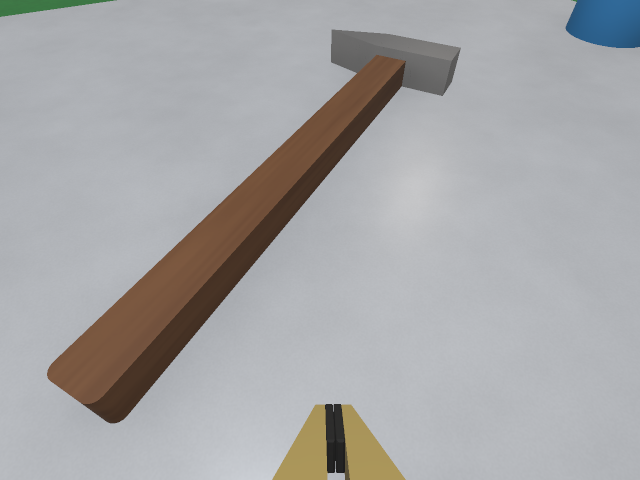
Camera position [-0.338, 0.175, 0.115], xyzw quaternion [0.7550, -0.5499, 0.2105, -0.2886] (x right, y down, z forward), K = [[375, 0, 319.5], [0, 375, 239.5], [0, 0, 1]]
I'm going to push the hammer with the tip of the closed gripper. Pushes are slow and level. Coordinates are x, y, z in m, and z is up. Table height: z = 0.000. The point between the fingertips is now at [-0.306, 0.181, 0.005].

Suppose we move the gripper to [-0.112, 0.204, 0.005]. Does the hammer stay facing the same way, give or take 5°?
No.
